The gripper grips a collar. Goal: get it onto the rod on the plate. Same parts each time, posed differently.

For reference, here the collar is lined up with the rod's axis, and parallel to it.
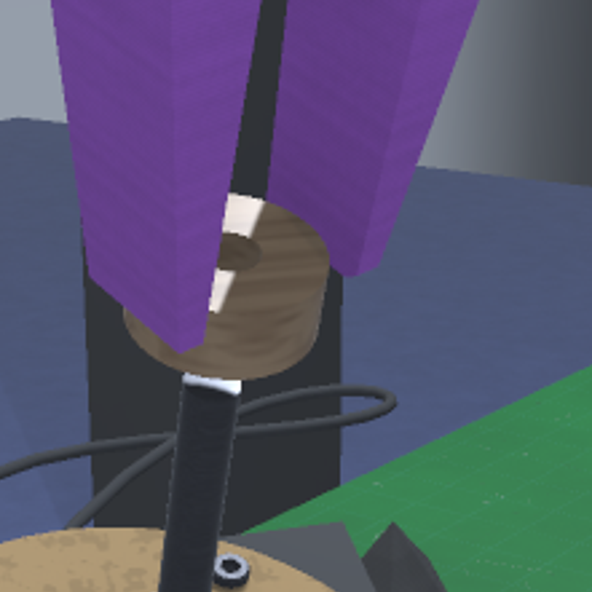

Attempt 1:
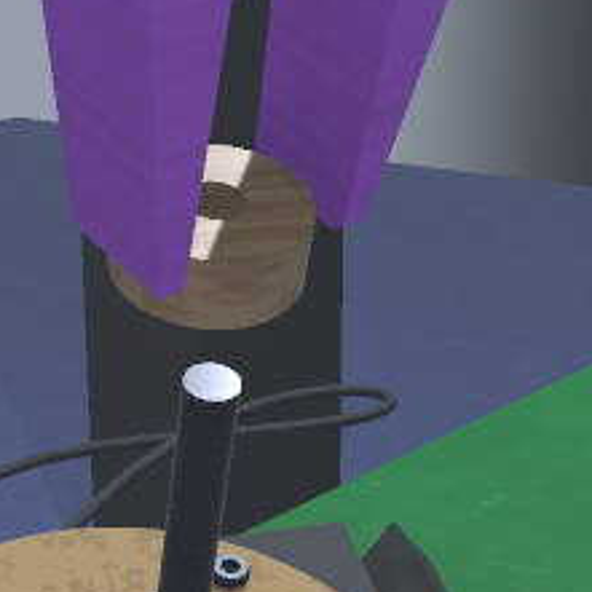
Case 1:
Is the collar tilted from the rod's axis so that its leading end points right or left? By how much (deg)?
0°
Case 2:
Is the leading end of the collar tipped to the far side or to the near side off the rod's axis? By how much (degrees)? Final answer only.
0°
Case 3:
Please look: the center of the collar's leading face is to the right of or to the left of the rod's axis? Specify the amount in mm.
2.5 mm left
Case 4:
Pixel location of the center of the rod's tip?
[212, 381]
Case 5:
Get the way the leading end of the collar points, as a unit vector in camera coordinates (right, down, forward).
[-0.09, 0.71, 0.70]

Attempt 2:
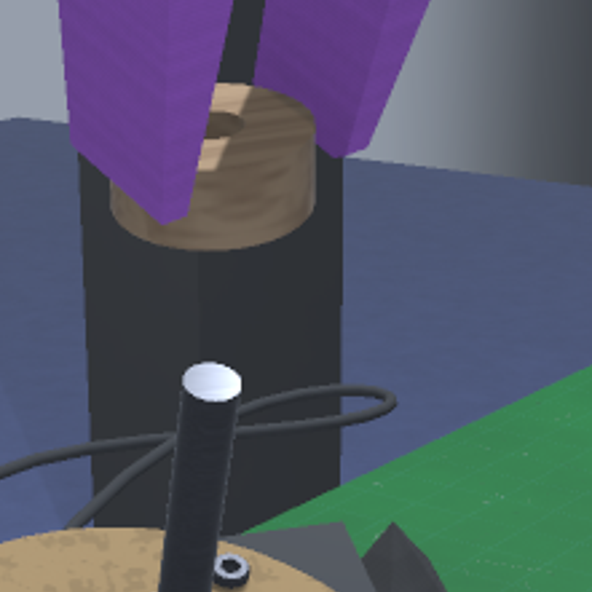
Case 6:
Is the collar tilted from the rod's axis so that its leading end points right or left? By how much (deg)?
8° right
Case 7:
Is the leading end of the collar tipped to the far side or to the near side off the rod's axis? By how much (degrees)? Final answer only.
8° to the near side
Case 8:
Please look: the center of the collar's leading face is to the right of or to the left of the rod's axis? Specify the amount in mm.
2.7 mm left
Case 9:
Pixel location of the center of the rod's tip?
[212, 381]
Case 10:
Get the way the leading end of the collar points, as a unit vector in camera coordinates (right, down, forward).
[0.03, 0.81, 0.59]

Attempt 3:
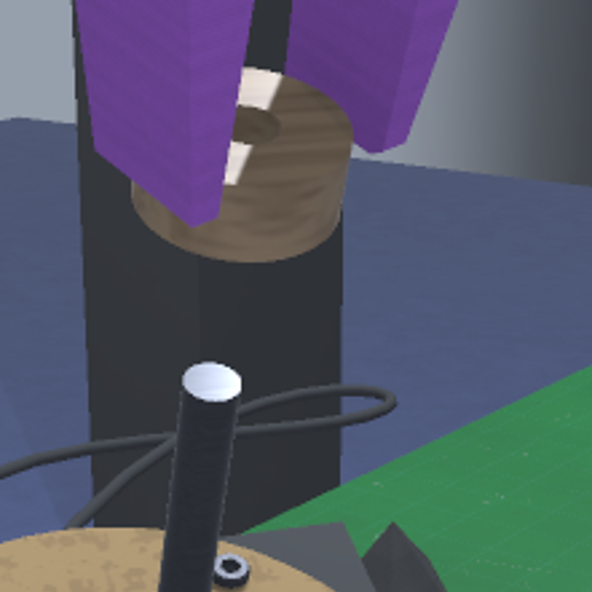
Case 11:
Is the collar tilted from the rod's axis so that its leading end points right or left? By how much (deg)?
0°
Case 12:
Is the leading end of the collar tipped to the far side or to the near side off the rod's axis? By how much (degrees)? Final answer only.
0°
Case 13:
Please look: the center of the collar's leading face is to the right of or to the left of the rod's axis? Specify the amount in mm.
0.1 mm left
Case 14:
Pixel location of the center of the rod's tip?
[212, 381]
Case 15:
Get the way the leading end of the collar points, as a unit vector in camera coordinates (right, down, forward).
[-0.09, 0.71, 0.70]
